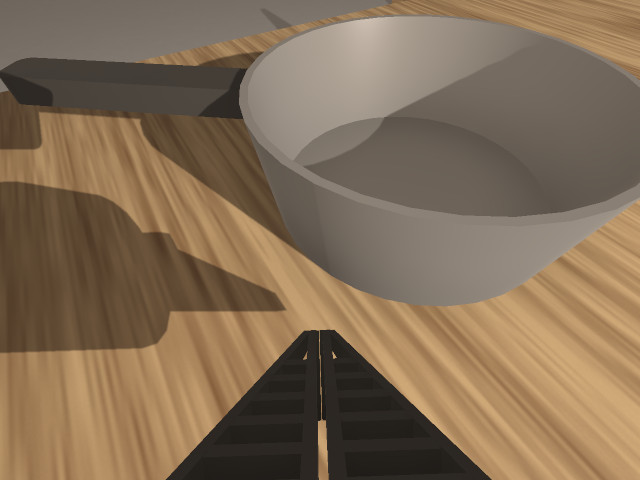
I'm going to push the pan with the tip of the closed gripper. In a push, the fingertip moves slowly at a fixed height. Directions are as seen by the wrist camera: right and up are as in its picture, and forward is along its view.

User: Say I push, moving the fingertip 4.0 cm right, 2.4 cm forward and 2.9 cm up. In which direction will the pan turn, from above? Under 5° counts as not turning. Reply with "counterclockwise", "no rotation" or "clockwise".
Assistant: counterclockwise
